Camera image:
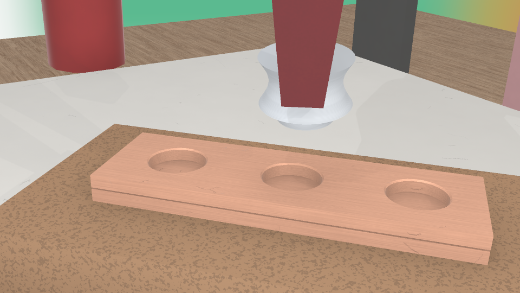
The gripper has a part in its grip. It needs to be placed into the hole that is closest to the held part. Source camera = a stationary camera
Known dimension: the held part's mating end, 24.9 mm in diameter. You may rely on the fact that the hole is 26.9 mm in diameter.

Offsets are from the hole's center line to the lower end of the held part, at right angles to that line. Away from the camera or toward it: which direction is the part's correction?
Away from the camera.

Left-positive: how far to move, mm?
4.2 mm

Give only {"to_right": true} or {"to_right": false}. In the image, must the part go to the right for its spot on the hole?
{"to_right": false}

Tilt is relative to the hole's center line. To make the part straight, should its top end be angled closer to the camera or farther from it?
It should be angled farther from the camera.

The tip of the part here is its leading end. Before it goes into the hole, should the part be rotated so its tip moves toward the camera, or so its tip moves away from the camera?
It should be rotated so its tip moves toward the camera.

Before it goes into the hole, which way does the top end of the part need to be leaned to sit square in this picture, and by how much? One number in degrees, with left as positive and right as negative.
-2°
